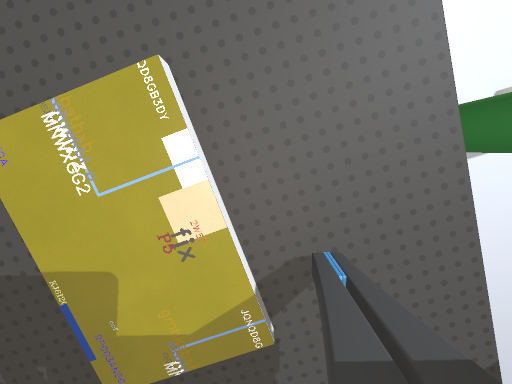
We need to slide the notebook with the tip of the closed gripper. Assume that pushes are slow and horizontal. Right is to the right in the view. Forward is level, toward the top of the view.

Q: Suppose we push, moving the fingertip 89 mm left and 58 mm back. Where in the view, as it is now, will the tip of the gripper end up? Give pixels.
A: [163, 356]

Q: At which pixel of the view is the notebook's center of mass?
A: [136, 241]

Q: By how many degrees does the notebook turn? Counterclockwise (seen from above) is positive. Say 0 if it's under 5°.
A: -36

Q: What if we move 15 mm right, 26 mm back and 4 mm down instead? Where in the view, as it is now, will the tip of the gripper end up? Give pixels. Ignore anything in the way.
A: [348, 302]

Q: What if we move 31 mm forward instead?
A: [328, 204]
